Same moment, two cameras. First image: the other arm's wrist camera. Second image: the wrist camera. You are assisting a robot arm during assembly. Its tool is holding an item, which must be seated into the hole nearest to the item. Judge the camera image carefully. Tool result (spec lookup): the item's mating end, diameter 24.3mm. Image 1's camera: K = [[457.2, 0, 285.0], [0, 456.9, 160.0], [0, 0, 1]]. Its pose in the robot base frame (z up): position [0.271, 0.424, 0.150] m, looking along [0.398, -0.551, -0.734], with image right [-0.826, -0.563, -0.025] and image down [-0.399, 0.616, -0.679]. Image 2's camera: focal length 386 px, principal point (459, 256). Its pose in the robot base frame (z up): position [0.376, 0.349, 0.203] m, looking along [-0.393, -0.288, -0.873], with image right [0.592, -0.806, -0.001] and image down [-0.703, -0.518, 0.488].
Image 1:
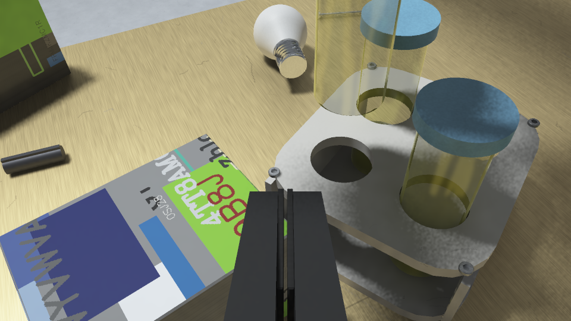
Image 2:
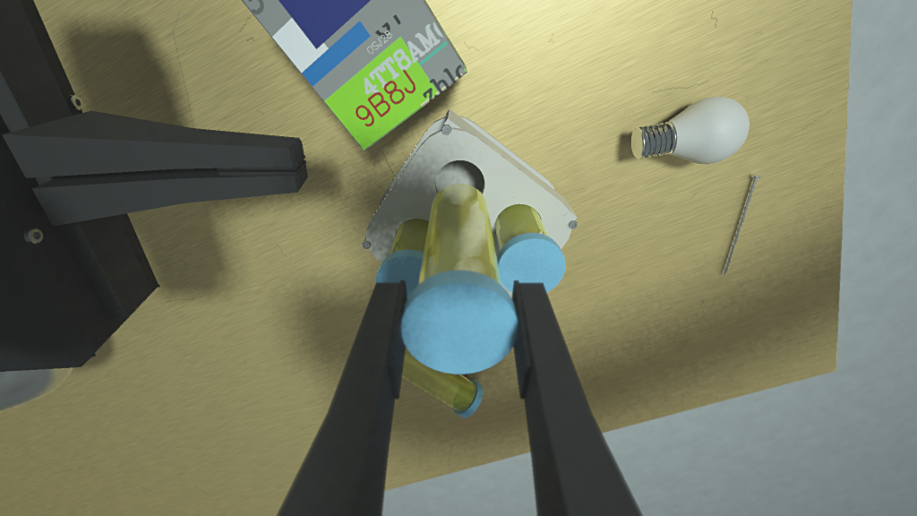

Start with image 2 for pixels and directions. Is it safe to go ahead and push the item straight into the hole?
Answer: Yes. It's lined up and straight, so guide it straight in.
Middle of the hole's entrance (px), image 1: (341, 158)
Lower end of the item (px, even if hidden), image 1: (348, 94)
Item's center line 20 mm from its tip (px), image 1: (353, 44)
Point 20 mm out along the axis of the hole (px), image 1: (345, 121)
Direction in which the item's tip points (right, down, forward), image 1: [0.03, 0.68, 0.73]
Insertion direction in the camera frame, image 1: [0.03, 0.68, 0.73]
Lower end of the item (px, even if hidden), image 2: (459, 210)
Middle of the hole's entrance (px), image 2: (460, 184)
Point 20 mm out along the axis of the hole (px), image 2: (460, 199)
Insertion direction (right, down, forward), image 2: [0.00, -0.49, 0.87]
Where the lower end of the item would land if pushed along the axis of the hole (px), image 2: (459, 185)
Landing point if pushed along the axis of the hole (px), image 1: (342, 158)
